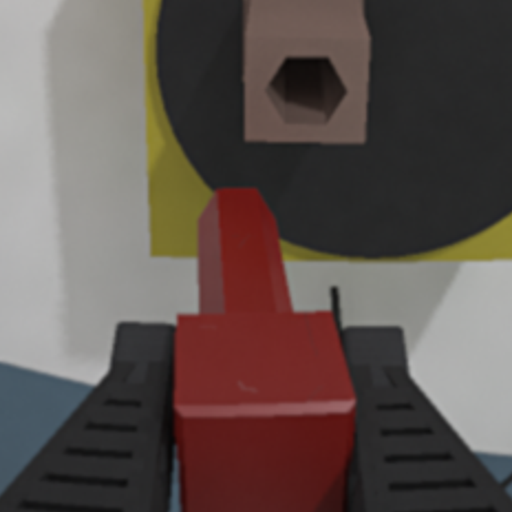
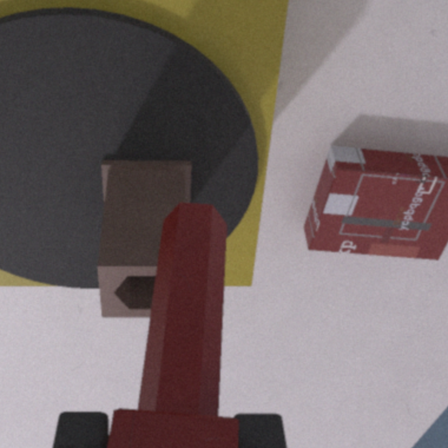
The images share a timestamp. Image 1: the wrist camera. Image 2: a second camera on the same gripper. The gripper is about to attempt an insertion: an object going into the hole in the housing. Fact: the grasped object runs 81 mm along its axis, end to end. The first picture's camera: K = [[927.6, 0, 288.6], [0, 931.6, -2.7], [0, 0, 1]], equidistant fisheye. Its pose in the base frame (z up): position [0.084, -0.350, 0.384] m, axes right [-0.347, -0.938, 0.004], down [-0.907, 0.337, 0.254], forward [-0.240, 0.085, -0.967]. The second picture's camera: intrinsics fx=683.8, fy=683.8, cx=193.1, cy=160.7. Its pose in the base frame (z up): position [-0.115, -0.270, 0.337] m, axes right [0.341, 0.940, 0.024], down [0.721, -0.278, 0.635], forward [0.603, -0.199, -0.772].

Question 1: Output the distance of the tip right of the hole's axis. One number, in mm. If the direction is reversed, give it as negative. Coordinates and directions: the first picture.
-13
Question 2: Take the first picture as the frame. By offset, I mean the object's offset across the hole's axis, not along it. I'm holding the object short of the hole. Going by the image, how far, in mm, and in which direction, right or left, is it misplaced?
13 mm, left
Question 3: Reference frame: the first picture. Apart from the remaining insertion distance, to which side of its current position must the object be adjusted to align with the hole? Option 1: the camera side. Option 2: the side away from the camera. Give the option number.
1
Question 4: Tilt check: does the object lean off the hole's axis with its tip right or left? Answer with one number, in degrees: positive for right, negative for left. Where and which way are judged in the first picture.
-5
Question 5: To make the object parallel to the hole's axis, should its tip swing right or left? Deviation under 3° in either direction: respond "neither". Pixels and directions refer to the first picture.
right
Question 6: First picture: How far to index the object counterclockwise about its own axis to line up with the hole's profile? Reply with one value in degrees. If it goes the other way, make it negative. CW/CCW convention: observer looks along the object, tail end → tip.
0
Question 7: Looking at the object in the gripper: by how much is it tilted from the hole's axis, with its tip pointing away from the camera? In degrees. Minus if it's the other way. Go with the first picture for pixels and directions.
4
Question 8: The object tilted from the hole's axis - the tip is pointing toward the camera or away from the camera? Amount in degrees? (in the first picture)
4° away
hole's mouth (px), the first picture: [306, 91]
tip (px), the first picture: [236, 219]
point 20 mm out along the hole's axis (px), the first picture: [308, 130]
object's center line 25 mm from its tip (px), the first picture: [242, 277]
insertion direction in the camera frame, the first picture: [0.00, -0.25, 0.97]
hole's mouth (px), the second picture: [142, 292]
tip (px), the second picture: [195, 222]
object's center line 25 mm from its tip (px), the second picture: [187, 304]
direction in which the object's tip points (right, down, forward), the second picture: [0.07, -0.68, 0.73]
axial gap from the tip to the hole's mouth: 1 mm
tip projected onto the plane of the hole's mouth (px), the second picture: [195, 219]
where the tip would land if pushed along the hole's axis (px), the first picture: [236, 217]
